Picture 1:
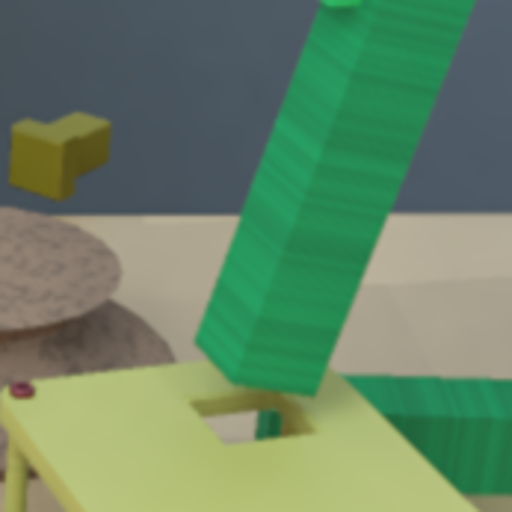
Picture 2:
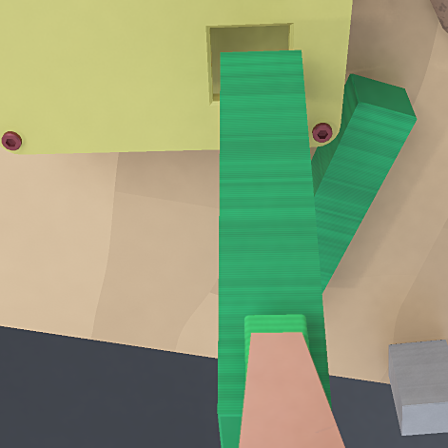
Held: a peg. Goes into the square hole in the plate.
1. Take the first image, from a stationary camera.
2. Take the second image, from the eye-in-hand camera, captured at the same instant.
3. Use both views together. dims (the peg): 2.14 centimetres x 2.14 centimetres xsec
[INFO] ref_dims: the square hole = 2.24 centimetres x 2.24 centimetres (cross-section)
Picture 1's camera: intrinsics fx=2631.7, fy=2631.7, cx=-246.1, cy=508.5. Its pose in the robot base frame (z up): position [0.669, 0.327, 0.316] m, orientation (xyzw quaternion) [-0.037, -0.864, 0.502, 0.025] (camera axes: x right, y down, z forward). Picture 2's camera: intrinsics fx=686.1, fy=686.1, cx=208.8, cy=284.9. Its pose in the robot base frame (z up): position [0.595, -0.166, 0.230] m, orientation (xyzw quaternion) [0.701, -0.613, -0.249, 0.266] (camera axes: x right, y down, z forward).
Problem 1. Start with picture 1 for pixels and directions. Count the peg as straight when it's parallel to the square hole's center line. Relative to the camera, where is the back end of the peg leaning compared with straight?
Away from the camera
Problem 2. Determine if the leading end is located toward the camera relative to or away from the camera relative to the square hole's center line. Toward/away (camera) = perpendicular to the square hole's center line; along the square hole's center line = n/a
Away
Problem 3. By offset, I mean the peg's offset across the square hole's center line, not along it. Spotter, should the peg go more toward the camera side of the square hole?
Yes
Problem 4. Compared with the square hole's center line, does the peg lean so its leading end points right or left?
Left
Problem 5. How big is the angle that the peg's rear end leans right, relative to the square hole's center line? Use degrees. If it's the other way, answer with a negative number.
14.1
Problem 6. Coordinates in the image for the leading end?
(252, 370)
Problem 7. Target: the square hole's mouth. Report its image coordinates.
(253, 413)
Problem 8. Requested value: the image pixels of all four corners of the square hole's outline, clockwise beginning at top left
(187, 397), (278, 386), (320, 430), (227, 442)
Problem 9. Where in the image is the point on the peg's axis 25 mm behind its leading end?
(292, 269)
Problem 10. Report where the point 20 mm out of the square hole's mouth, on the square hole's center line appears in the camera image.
(262, 333)
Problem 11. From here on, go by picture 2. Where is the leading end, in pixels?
(260, 81)
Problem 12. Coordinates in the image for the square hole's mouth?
(250, 66)
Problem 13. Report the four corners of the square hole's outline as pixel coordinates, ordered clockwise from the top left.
(209, 29), (290, 26), (287, 100), (212, 102)
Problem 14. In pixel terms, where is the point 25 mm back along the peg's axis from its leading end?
(262, 148)
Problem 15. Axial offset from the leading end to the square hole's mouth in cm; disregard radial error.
0.95 cm
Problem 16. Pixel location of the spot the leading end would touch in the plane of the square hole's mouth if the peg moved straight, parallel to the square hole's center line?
(259, 66)
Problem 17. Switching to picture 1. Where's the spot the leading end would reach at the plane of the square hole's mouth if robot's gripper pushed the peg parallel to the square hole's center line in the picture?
(248, 408)
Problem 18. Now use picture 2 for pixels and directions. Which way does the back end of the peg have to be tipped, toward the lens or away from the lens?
Toward the lens
